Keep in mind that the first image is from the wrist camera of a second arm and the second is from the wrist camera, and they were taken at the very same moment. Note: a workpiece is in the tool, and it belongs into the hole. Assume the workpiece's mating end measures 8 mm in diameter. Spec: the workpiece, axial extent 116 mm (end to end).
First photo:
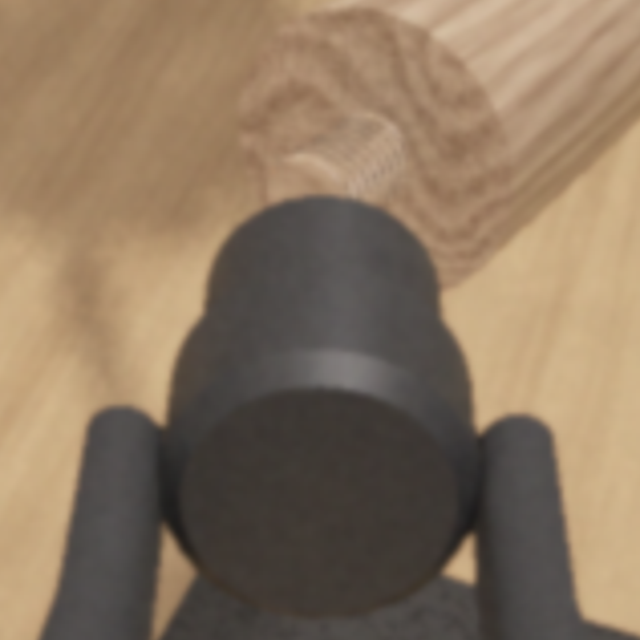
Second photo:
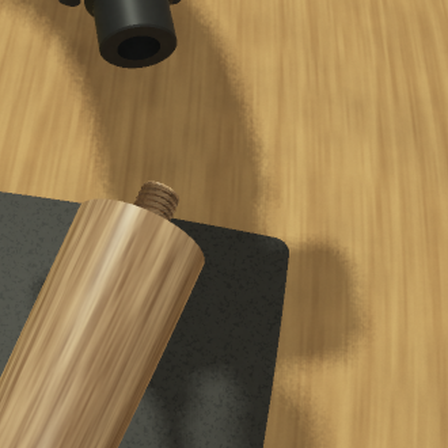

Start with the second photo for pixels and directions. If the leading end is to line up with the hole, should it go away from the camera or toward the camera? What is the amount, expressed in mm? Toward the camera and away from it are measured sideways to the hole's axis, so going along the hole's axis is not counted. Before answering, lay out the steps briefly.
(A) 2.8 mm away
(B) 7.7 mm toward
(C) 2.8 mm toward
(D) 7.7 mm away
The second photo: leading end at [161, 192], hole at [138, 48]
The first photo: leading end at [306, 202], hole at [323, 297]
Let g be the gap along the axis, d the offset away from the second photo's camera, and s the offset to the right in the second photo
s ≈ -0.2 mm
In the second photo it looks 28.0 mm out along the axis: 0.83 g + 0.56 d = 28.0
In the first photo it looks 7.4 mm out along the axis: 0.49 g - 0.85 d + 0.19 s = 7.4
Solving: g = 28.5 mm, d = 7.7 mm
Final answer: B

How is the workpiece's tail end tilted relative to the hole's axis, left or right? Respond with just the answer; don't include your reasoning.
Left
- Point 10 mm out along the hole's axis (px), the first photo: [324, 227]
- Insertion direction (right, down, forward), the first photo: [0.01, 0.41, -0.91]
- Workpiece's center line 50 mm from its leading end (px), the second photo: [51, 428]
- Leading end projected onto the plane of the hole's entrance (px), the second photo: [141, 68]
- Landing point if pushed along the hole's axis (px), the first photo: [299, 394]

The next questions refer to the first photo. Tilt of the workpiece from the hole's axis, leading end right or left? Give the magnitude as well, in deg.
Left, 30 degrees

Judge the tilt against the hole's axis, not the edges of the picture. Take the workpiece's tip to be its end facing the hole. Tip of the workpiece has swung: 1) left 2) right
1
